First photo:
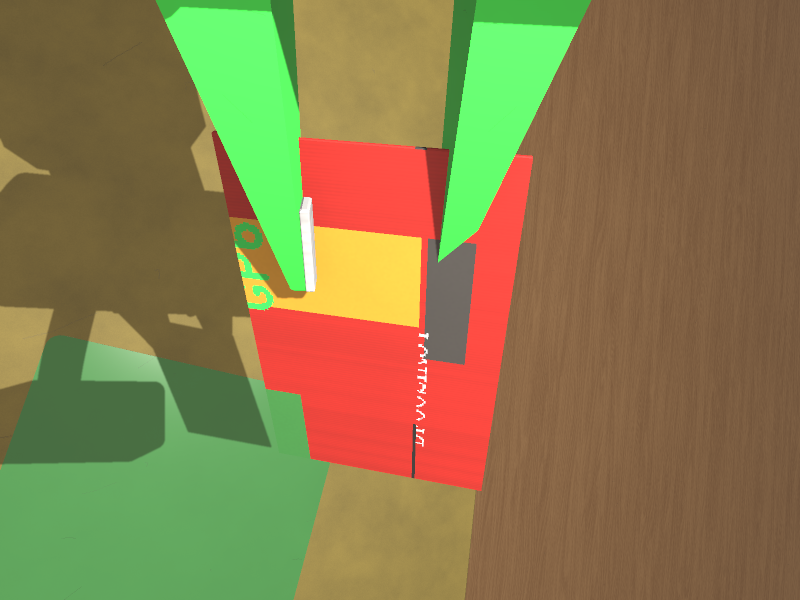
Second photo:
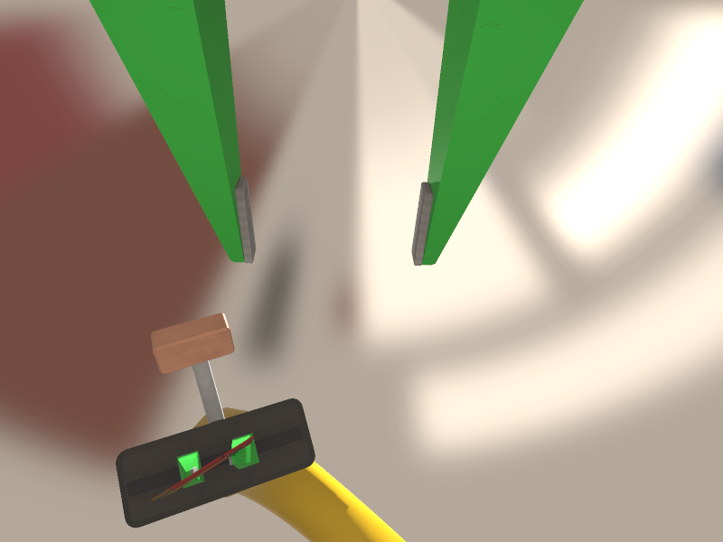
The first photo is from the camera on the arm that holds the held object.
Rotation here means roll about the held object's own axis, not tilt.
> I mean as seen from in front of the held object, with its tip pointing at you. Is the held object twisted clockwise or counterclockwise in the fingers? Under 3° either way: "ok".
Counterclockwise
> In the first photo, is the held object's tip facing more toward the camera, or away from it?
Away
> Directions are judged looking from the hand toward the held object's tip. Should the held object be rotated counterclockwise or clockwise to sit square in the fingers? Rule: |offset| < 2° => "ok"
Counterclockwise
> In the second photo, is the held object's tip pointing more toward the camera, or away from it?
Toward
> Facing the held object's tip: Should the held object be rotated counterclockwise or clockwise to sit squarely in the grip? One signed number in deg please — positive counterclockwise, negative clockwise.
-15
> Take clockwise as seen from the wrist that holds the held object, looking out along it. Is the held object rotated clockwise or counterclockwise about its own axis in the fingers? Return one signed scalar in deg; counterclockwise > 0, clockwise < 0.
-15
